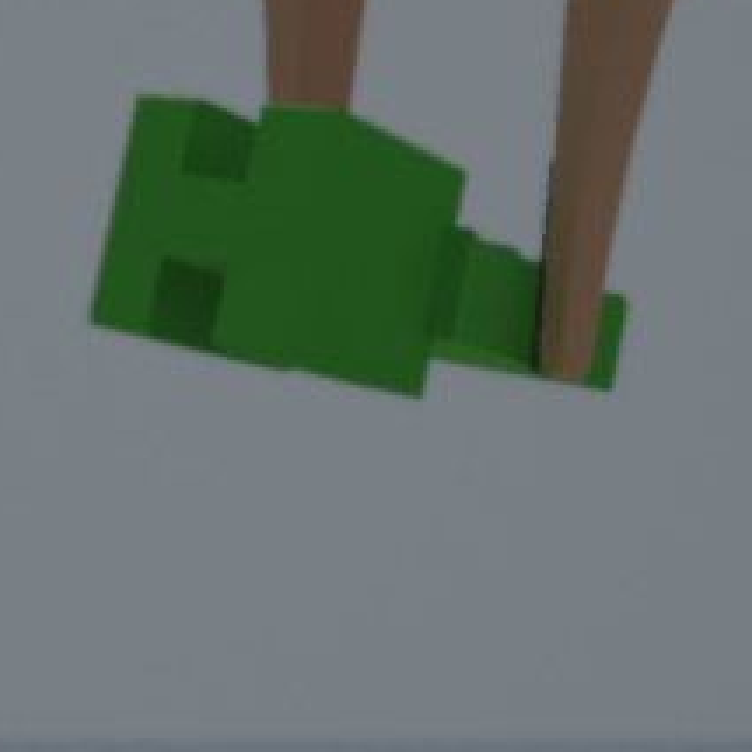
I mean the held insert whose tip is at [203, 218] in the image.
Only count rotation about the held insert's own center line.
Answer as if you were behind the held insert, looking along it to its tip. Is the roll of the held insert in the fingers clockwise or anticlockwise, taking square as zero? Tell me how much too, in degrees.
6 degrees anticlockwise
